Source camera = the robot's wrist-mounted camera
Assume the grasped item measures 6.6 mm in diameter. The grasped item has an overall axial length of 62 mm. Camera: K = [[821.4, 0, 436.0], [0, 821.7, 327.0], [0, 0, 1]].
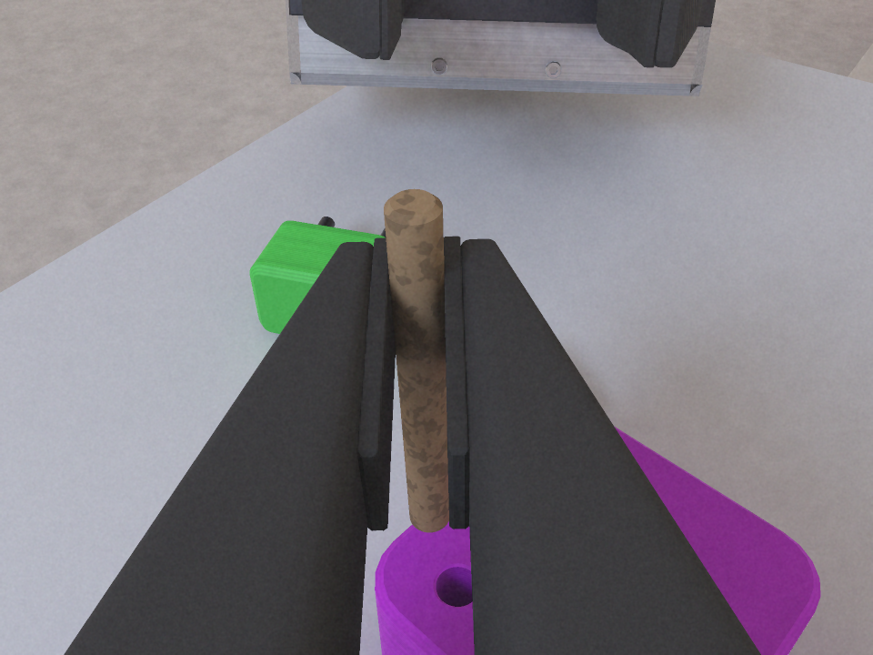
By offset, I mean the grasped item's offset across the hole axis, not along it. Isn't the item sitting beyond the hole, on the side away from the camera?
Yes
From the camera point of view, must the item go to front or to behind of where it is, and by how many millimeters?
To front, 8 mm
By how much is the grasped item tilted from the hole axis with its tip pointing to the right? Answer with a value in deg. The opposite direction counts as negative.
+1.1
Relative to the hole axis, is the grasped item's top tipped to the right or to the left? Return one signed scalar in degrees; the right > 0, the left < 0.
-1.1
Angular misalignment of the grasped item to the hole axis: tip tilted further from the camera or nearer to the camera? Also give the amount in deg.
0.5° further
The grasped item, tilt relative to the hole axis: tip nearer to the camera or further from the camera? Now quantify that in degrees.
0.5° further
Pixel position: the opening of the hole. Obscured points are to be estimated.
(457, 585)
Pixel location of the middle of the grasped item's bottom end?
(430, 517)
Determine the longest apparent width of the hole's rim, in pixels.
44
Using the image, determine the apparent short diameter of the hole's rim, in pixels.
40
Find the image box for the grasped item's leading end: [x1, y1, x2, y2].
[414, 504, 445, 531]
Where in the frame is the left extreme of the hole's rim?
(435, 585)
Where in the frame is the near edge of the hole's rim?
(457, 605)
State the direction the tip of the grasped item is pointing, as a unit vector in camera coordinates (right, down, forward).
[0.03, 0.73, 0.69]
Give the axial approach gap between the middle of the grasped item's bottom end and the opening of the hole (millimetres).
8
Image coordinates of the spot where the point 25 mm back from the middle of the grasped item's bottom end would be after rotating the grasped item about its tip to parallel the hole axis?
(428, 416)
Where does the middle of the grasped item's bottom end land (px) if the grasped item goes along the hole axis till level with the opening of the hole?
(430, 543)
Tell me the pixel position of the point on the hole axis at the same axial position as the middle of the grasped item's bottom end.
(458, 559)
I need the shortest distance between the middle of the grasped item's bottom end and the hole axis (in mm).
9
